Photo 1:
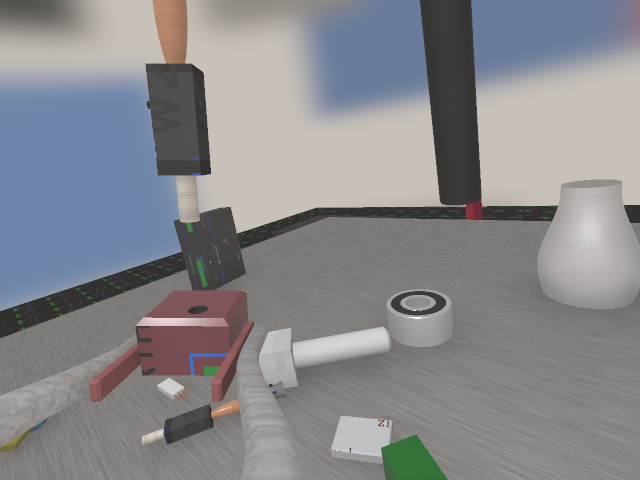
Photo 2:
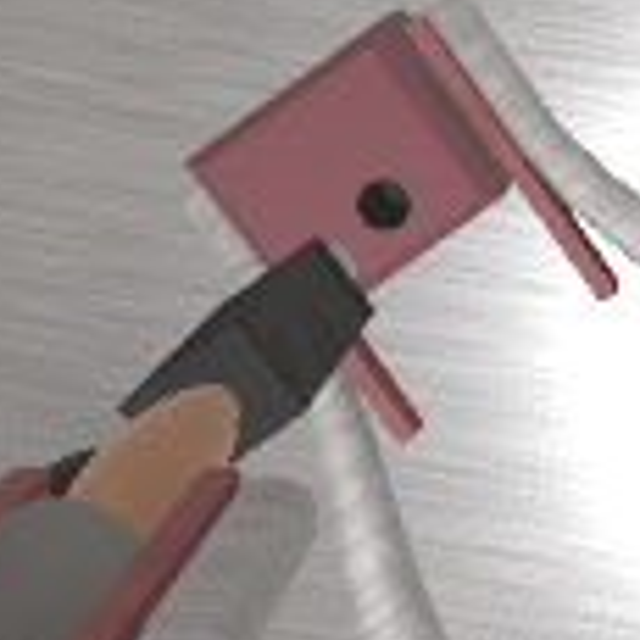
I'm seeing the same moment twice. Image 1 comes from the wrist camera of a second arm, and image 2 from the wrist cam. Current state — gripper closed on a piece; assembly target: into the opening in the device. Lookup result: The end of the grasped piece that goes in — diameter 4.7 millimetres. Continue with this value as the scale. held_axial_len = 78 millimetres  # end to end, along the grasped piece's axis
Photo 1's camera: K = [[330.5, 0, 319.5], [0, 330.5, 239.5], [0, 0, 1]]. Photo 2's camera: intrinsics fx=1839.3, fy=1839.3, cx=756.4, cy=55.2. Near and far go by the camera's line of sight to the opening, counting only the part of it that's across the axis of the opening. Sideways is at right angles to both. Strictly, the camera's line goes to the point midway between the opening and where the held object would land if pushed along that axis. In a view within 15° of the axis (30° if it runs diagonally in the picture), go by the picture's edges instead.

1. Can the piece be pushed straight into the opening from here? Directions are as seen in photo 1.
Yes. It's lined up and straight, so slide it straight in.
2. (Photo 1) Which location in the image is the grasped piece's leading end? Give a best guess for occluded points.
[190, 220]
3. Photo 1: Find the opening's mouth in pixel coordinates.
[198, 309]
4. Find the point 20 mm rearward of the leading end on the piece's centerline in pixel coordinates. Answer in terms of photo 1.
[182, 139]
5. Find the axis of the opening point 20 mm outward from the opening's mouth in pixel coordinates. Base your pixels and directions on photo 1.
[191, 238]
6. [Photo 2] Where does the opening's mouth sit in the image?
[383, 205]
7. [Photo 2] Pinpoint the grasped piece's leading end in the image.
[329, 270]
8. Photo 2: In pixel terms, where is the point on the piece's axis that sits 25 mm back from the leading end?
[252, 360]
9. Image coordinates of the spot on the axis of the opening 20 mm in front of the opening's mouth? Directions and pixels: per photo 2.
[340, 256]
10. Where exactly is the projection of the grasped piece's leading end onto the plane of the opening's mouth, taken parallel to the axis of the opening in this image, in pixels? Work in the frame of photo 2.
[383, 205]
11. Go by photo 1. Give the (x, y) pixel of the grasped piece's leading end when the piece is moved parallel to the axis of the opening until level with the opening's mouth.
[198, 309]
